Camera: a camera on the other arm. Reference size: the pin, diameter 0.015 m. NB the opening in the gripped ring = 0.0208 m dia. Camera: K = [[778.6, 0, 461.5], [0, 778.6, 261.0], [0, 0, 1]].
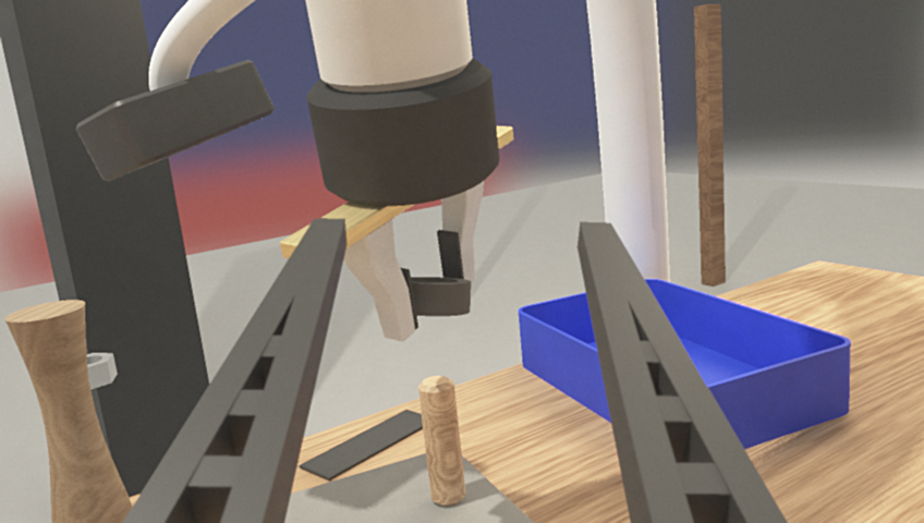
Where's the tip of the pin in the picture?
(435,380)
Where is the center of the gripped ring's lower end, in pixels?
(430,311)
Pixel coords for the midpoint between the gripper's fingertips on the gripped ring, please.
(432,306)
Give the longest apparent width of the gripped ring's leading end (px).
79 px
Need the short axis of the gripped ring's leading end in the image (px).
11 px
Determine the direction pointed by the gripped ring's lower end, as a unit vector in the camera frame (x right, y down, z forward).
[-0.03, 1.00, 0.07]
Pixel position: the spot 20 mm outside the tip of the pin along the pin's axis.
(430,335)
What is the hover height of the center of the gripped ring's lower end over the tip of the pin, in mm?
33.3 mm
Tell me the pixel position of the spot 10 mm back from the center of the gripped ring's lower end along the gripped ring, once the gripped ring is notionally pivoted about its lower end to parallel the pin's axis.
(428,286)
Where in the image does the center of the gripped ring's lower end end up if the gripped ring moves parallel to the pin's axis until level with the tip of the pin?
(439,390)
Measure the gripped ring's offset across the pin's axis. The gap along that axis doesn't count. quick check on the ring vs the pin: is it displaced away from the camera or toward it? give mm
toward the camera, 10.6 mm
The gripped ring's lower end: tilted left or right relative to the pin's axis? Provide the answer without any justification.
left
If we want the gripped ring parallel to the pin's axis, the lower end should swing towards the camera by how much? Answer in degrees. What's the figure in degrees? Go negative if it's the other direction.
-8.9
